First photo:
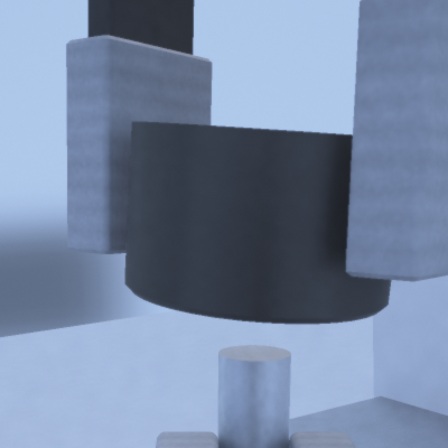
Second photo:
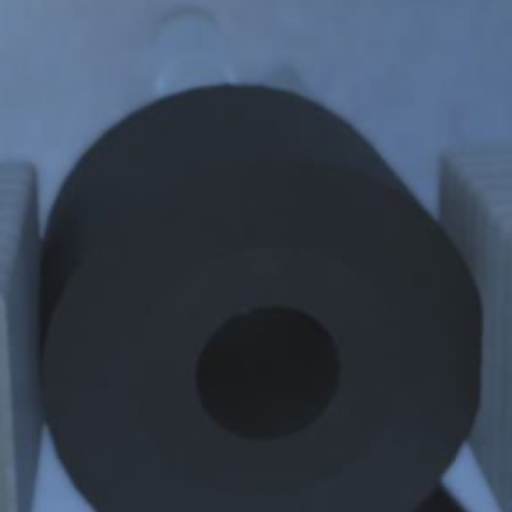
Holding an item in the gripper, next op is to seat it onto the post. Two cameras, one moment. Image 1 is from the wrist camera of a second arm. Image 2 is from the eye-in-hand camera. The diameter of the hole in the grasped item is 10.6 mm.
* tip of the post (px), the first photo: [254, 352]
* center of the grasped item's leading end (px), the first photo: [254, 293]
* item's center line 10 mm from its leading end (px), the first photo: [261, 214]
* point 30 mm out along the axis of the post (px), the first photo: [258, 110]
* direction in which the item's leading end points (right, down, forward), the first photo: [-0.06, 0.97, 0.23]
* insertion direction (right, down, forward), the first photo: [0.00, 0.98, 0.18]
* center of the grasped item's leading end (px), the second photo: [225, 260]
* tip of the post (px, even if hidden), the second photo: [220, 224]
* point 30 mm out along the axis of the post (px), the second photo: [249, 389]
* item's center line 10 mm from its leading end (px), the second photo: [245, 311]
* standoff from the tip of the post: 7.6 mm
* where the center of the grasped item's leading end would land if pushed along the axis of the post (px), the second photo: [219, 226]
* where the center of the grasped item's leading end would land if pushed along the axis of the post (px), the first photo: [253, 353]
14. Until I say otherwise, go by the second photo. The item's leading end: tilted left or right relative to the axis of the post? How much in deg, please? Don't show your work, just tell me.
left, 5 degrees
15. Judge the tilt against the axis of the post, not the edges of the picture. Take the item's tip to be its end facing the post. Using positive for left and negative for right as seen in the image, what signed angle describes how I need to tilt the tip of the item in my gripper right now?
-5°
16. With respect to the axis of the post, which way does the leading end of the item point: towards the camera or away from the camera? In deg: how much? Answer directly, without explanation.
towards, 1 degree
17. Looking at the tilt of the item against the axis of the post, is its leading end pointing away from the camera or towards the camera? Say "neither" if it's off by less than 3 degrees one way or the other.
neither
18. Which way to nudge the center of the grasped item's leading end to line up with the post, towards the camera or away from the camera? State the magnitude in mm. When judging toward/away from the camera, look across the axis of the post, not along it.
towards, 0.2 mm
